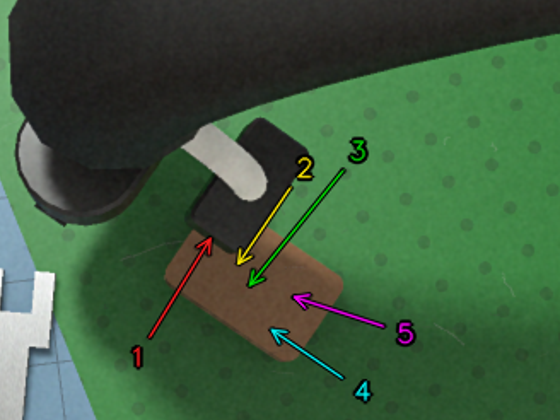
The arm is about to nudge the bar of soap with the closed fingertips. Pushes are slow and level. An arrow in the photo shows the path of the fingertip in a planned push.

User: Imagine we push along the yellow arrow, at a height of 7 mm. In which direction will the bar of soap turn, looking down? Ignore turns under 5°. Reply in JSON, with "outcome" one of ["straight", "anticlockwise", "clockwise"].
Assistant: {"outcome": "anticlockwise"}
